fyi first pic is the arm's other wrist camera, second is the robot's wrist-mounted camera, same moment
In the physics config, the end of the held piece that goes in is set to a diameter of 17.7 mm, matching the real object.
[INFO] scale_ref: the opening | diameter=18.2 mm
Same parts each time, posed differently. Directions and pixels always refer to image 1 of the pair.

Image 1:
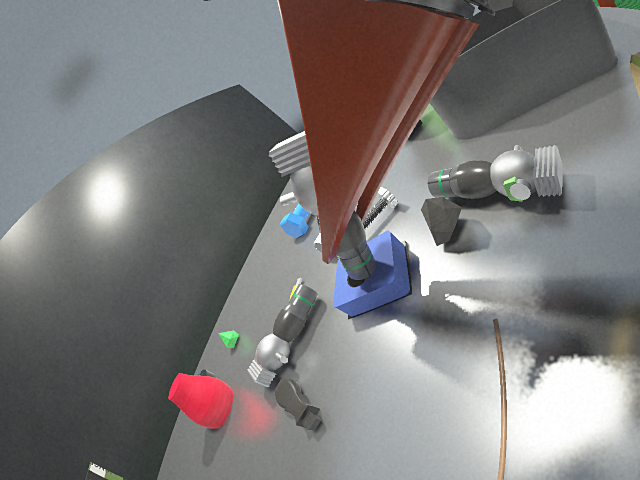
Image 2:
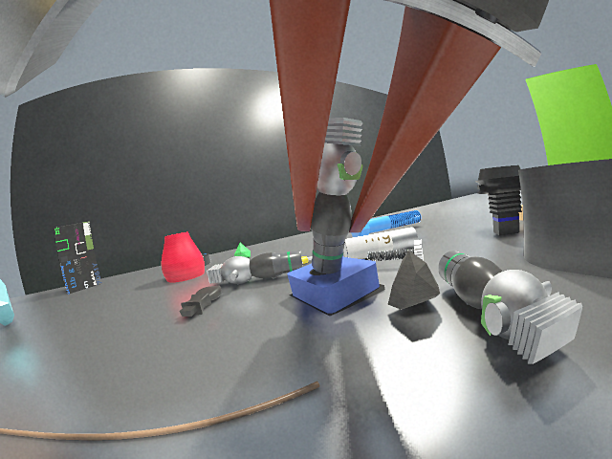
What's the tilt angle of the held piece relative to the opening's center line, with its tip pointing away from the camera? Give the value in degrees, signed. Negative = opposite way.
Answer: 9

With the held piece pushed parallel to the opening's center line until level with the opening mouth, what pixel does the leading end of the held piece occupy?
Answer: [365, 271]

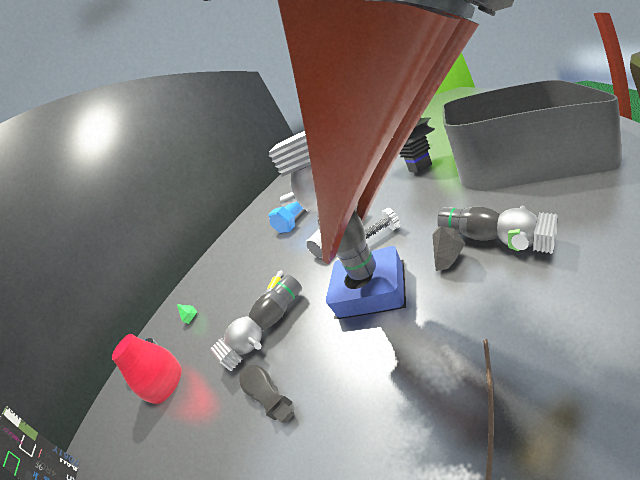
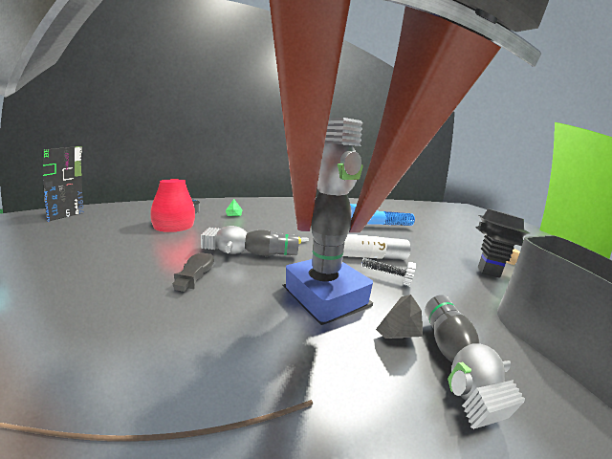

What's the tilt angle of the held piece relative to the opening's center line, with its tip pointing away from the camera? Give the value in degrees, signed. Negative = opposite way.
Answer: 2

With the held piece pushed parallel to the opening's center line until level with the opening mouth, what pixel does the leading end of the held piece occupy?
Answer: [367, 279]

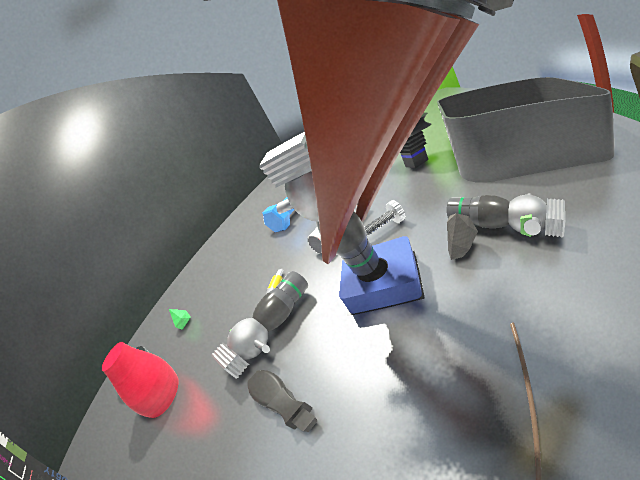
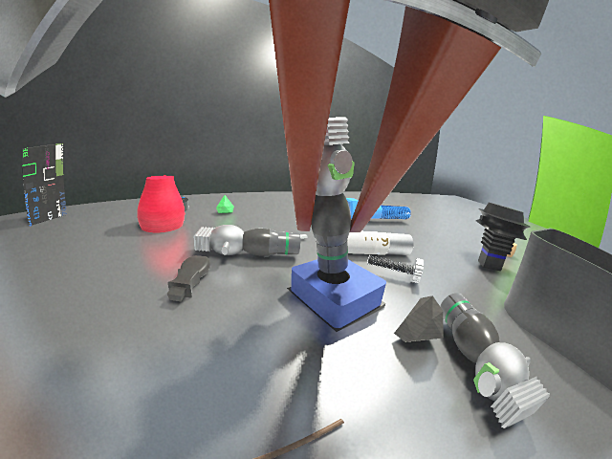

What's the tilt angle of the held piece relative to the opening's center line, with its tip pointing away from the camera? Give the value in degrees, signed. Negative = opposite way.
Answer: 7

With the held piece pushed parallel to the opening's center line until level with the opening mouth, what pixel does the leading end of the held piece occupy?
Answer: [367, 268]
